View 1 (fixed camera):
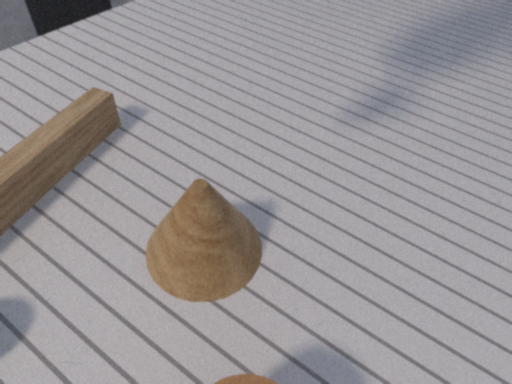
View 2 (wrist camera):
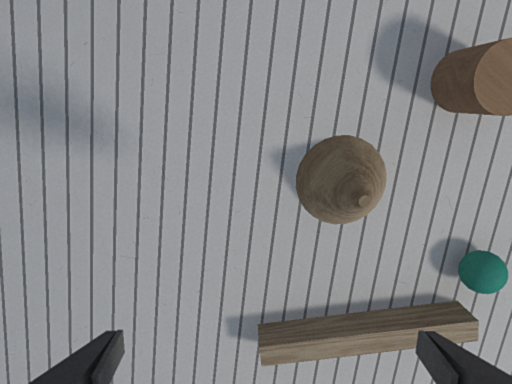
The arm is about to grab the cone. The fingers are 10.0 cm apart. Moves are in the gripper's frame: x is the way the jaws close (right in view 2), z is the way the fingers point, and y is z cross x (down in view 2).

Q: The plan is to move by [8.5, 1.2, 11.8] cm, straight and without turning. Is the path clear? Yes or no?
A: Yes
